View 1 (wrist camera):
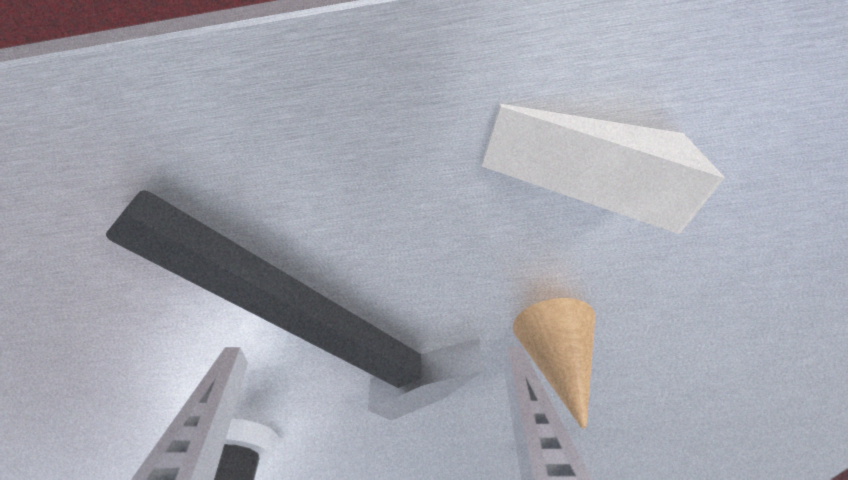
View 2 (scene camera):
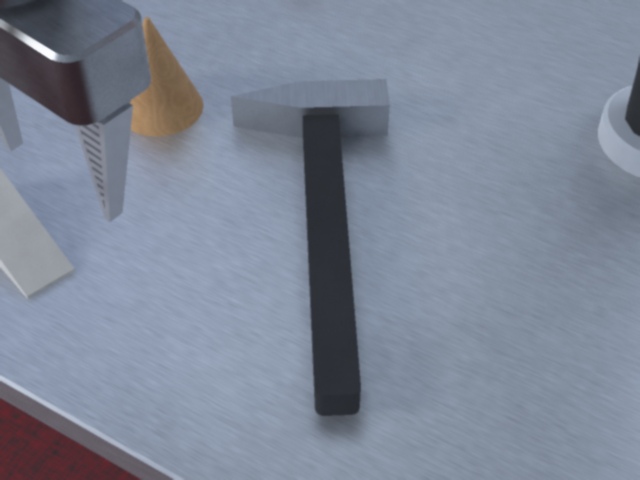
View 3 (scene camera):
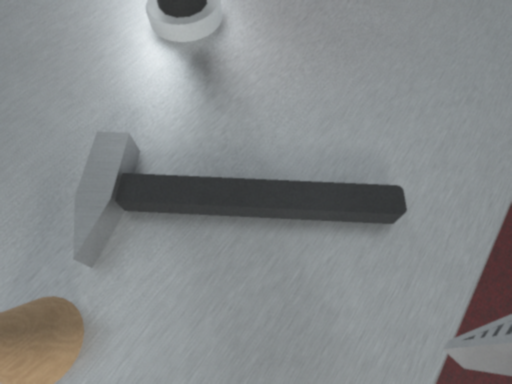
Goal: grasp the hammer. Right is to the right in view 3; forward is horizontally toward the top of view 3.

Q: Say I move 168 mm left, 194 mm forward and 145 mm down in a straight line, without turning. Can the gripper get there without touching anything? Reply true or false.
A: false
